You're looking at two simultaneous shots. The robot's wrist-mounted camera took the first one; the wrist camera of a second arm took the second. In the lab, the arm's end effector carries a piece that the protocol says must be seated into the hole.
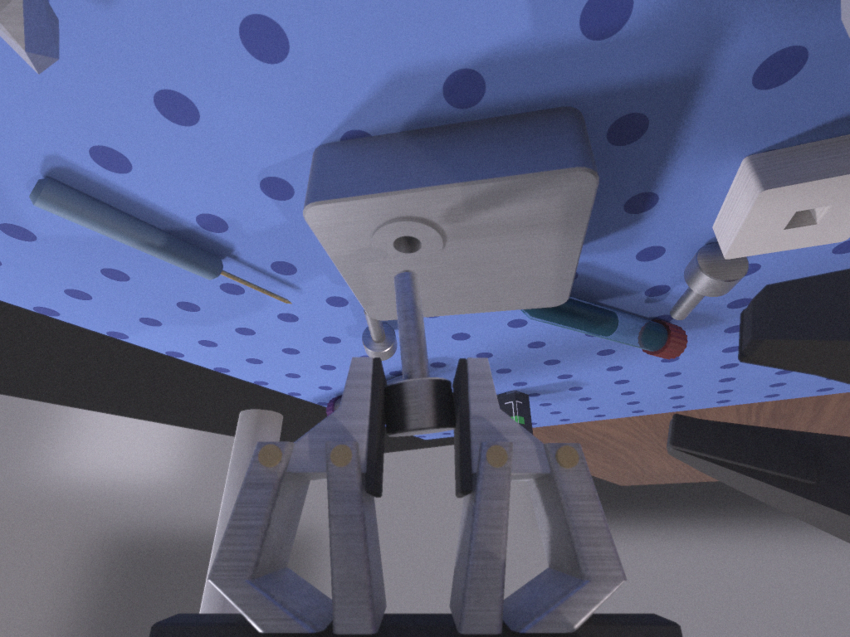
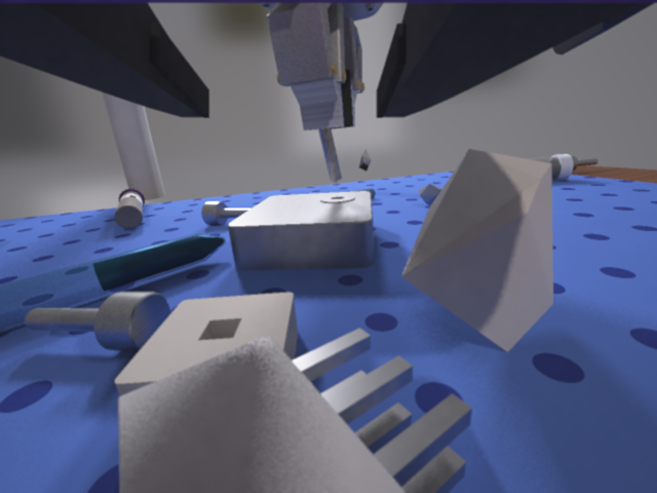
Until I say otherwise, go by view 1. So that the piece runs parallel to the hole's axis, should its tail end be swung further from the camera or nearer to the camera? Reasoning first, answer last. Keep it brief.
If it were straight, the piece would be seen about 57° from end-on
It's seen about 65° from end-on
Its tail end leans 65 - 57 = 8° further from the camera, so its tip points nearer to the camera
=> Nearer
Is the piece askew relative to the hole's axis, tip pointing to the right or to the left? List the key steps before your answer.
Tip at (405,273)
30 mm back along its center line: (415,372)
If it were straight, that would be at (403,368)
The difference has a component of 12.9 px to the right
At about 3.71 px/mm, that's 12.9 / 3.71 = 3.5 mm
Its tail end leans asin(3.5 / 30) = 7° that way, so its tip points to the left
=> Left
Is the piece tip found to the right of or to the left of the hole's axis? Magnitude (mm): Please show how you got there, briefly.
Tip at (405,273), hole at (407,244)
Gap along the axis ≈ 10.5 mm
Pushed straight in, it lands at (406,244)
Its miss has a component of 0.7 px to the left
Scale that way ≈ 3.24 px/mm
Offset = 0.7 / 3.24 = 0.2 mm
=> Left, 0.2 mm
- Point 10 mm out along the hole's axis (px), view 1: (406,272)
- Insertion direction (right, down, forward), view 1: [0.00, -0.89, 0.45]
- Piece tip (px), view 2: (336,181)
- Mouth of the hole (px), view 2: (337,198)
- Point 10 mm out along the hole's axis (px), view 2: (336,182)
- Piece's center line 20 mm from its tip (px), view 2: (329,148)
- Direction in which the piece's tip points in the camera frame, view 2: [0.23, 0.89, 0.39]
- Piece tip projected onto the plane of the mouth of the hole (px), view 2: (337,197)
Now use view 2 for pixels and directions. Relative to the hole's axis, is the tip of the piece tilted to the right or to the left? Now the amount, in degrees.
Right, 9 degrees
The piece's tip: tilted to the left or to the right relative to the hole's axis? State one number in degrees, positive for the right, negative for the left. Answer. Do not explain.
9
